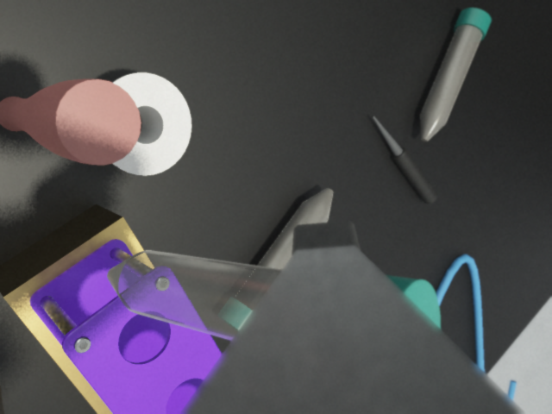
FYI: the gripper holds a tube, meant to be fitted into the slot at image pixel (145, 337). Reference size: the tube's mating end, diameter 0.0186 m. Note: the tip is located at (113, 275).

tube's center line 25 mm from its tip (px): (164, 285)
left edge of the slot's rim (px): (118, 345)
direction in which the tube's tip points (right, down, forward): [-0.77, -0.04, 0.64]
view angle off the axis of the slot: 33°
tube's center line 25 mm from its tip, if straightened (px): (146, 299)
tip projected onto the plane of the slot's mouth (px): (104, 268)

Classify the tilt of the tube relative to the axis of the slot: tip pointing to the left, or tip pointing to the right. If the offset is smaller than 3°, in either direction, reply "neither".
left

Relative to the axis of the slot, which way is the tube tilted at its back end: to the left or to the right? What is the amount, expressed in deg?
14° right

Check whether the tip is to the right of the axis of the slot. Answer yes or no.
no

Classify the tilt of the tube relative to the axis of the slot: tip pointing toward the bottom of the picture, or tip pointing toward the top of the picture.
down

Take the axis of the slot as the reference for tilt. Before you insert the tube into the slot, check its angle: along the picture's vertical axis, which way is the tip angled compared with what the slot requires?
Down

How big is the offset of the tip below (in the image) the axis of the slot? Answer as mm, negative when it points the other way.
-28

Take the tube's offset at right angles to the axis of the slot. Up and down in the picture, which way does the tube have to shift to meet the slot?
Down

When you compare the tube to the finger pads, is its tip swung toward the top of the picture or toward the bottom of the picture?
down
